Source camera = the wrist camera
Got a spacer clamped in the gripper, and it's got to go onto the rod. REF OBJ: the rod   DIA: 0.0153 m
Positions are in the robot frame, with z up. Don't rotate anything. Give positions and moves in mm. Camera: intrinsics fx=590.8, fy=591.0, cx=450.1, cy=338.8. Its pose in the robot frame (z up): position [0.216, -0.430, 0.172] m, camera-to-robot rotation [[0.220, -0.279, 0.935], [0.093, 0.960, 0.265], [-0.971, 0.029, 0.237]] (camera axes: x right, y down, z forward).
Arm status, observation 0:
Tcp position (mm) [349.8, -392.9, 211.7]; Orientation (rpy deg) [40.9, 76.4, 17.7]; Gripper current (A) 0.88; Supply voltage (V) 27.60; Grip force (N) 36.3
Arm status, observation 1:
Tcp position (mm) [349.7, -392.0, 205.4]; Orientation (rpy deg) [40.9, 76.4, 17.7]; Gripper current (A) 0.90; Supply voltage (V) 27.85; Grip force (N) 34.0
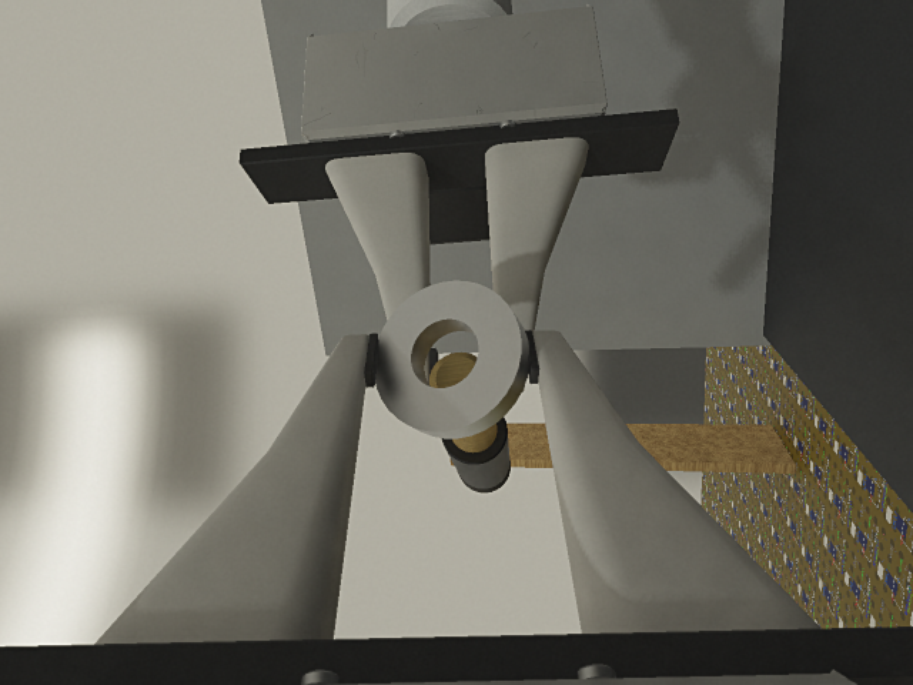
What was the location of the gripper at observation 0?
[349.8, -392.9, 211.7]

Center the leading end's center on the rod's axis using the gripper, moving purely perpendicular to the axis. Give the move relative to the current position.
[-1.2, 1.6, -0.2]

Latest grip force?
34.0 N

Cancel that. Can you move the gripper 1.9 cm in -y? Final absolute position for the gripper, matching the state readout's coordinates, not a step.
[349.7, -411.0, 205.4]
